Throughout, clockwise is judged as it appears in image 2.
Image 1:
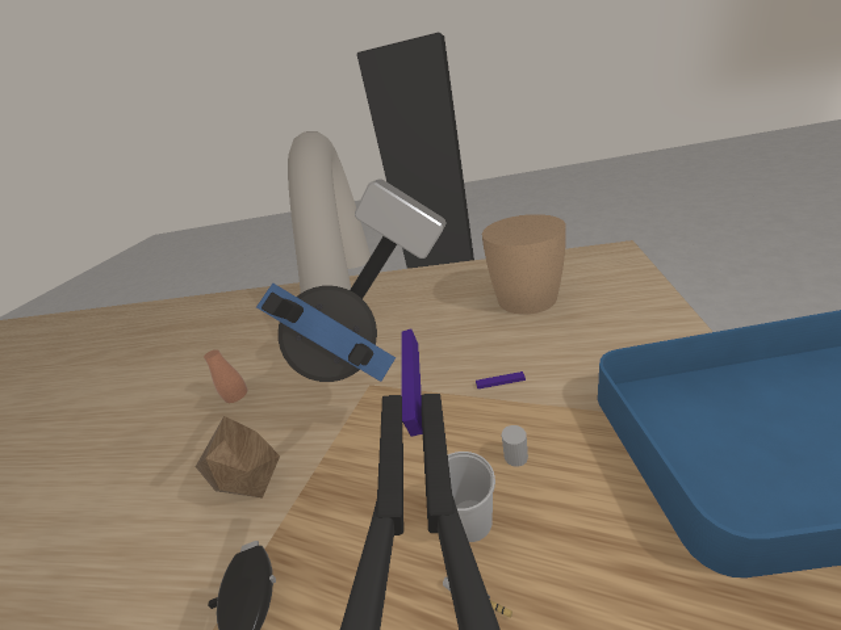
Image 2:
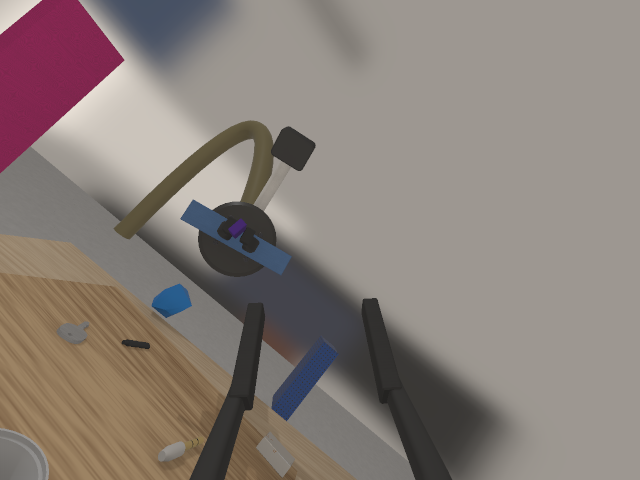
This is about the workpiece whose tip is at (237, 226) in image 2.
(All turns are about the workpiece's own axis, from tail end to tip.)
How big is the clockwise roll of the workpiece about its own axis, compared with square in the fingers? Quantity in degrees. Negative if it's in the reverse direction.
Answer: 18
